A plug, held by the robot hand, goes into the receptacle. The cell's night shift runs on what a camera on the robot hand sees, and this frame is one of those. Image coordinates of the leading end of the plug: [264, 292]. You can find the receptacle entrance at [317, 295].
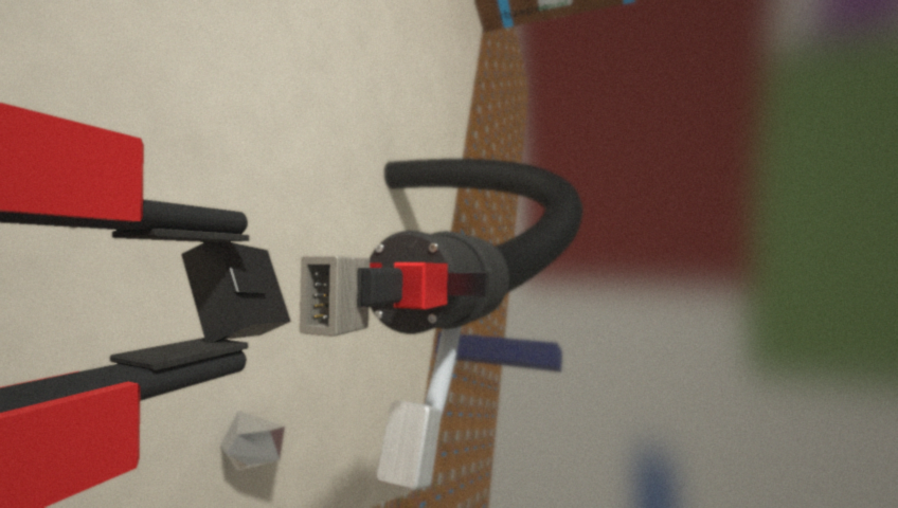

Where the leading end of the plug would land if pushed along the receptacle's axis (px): [330, 287]
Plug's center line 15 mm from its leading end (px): [229, 290]
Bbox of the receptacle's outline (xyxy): [305, 264, 330, 327]
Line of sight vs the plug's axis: 36 deg

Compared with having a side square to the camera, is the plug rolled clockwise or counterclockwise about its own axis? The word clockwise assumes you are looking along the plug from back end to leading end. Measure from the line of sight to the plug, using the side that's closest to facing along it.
Counterclockwise

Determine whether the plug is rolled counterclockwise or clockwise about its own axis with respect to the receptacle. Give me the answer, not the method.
Counterclockwise

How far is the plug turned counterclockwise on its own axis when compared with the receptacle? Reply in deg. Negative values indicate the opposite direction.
25

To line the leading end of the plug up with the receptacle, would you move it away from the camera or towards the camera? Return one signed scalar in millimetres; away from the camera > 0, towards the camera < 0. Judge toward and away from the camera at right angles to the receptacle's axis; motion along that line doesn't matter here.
6

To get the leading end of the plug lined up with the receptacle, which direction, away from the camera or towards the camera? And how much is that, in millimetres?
6 mm away
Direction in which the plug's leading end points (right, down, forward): [0.19, 0.13, 0.97]
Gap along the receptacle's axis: 31 mm
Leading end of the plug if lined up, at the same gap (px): [250, 301]
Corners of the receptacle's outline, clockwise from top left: [306, 264], [330, 264], [328, 327], [305, 325]

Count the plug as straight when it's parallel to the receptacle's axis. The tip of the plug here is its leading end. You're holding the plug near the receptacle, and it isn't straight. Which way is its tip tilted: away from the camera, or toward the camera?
away

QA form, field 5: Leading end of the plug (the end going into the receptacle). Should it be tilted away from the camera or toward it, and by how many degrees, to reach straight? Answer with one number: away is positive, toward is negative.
-11°

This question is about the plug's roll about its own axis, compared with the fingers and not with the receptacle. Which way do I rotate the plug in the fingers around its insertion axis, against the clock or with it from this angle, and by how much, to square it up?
With the clock, 24°

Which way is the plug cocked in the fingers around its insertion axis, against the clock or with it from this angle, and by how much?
Against the clock, 24°
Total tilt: 12 deg
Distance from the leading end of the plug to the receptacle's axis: 7 mm
